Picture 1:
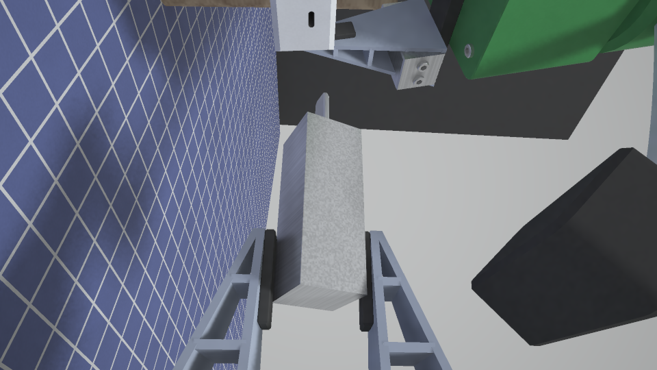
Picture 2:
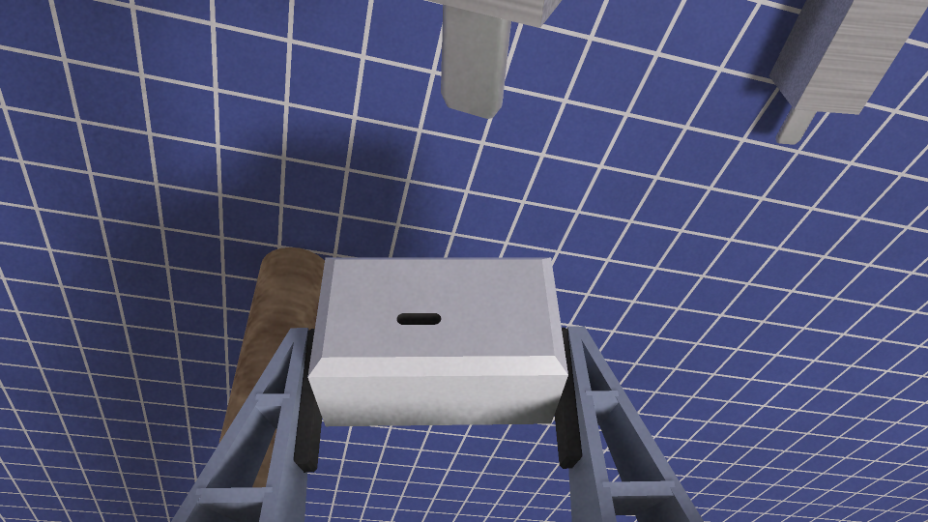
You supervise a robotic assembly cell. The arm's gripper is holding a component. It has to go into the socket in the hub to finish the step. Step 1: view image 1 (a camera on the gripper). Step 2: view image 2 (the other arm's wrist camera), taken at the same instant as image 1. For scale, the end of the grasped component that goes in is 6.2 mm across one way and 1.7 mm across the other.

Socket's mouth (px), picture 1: (311,19)
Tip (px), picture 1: (322,98)
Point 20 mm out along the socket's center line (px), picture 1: (315,64)
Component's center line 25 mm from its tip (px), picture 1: (320,175)
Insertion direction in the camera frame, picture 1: [-0.07, -0.88, 0.48]
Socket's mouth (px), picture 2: (419,318)
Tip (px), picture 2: (470,109)
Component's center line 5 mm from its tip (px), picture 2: (473,62)
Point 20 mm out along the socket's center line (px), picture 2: (414,228)
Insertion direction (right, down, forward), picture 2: [-0.03, 0.62, 0.78]
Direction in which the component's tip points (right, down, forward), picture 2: [-0.05, 0.68, 0.73]
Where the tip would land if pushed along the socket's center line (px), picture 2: (459,323)
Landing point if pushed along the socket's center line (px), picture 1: (314,4)

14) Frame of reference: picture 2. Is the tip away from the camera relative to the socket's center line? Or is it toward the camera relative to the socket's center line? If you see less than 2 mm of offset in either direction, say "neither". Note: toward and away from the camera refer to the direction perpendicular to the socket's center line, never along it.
neither

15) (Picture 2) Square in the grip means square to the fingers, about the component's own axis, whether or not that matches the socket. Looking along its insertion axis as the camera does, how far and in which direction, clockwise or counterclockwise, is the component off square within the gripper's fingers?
It's 25° clockwise off square in the fingers.

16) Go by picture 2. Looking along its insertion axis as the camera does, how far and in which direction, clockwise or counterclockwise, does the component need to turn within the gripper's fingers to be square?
It needs to turn 25° counterclockwise in the fingers.

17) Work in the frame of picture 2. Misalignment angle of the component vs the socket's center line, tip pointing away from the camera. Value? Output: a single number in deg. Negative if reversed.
-5

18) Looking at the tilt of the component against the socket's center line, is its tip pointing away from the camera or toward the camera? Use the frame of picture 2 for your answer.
Toward

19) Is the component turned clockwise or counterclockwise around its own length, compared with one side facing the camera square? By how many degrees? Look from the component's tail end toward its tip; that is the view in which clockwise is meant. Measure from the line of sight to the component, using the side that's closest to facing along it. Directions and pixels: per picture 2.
Clockwise, 21°

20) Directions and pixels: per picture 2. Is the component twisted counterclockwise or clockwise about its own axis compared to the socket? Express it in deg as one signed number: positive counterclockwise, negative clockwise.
-25

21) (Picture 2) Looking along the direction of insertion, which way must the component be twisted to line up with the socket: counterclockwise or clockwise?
counterclockwise

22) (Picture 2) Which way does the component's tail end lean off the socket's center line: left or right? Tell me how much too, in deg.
Right, 1°

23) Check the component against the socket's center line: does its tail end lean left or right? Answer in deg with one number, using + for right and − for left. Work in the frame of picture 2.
1

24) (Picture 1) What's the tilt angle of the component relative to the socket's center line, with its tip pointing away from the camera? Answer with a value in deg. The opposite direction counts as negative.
2

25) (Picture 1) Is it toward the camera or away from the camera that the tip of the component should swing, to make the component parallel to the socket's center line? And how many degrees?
Toward, 2°
